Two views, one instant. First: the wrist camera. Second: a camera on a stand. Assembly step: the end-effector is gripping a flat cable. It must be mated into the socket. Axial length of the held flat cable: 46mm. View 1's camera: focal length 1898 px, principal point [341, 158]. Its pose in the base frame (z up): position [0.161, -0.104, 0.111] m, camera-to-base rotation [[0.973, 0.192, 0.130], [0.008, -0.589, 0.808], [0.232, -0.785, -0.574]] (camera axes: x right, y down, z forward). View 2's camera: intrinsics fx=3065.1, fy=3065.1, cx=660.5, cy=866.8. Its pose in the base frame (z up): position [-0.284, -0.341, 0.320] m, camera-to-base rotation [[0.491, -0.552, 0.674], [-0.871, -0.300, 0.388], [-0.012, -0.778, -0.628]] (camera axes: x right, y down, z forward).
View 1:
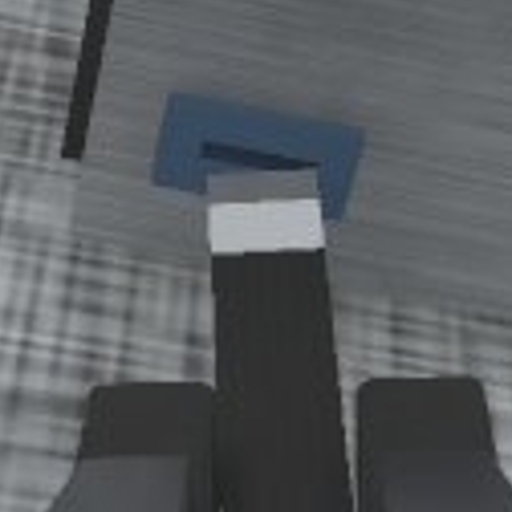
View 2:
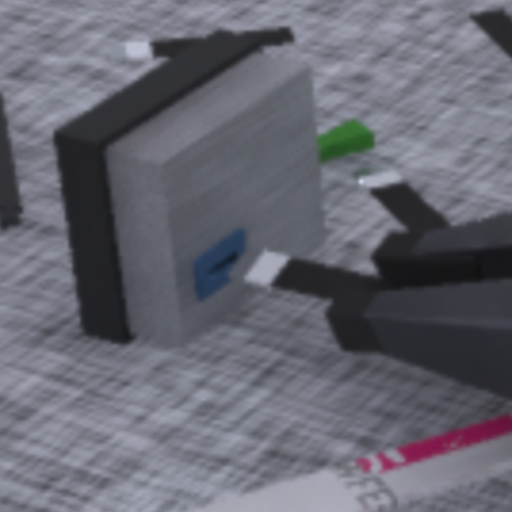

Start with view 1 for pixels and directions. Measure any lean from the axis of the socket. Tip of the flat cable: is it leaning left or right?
Left.
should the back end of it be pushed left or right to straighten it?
left
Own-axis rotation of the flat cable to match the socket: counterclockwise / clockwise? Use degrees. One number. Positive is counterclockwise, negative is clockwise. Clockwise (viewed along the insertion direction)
-14
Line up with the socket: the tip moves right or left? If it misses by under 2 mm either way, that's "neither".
neither
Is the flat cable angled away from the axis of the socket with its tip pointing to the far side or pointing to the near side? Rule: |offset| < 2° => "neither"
neither
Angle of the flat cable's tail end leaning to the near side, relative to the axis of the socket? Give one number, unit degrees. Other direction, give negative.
-1
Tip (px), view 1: [261, 177]
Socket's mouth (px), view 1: [257, 162]
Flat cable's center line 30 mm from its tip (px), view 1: [281, 437]
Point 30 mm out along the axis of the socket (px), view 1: [239, 404]
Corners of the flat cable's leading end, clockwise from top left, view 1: [207, 174], [315, 169], [315, 179], [208, 185]
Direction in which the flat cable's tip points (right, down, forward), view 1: [-0.08, -0.61, 0.79]
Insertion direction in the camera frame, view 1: [0.01, -0.59, 0.81]
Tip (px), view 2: [238, 262]
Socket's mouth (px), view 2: [223, 265]
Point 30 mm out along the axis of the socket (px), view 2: [342, 297]
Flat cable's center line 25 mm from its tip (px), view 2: [343, 286]
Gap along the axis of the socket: 3.8 mm
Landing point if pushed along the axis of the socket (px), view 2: [223, 258]
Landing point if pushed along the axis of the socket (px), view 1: [263, 150]
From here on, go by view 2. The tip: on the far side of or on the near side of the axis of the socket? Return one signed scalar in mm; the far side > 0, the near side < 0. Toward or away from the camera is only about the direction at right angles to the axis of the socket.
-0.5
